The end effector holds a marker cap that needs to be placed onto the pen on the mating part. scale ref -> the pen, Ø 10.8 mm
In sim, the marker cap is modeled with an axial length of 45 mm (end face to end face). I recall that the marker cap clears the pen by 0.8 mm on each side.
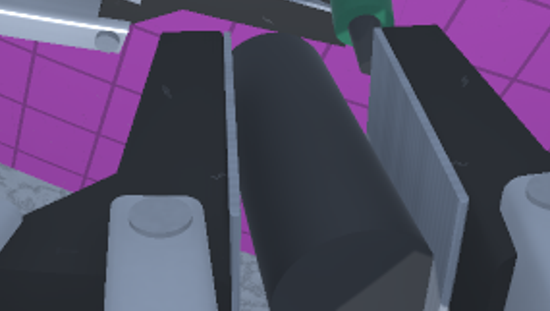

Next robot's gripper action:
Swing the marker cap's back end 12° left and 22° away from the camera, pivoting on its leading end. Move the marker cap 14.6 mm right and 5.4 mm away from the camera. Then slide it straight on.
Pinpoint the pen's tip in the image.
[370, 68]
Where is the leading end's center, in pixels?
[270, 82]
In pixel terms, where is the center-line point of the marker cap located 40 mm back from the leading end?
[342, 260]
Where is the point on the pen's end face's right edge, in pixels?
[380, 66]
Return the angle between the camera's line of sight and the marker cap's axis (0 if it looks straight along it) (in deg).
29°
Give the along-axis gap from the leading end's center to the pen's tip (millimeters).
5.7 mm
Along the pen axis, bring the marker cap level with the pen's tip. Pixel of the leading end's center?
[270, 53]
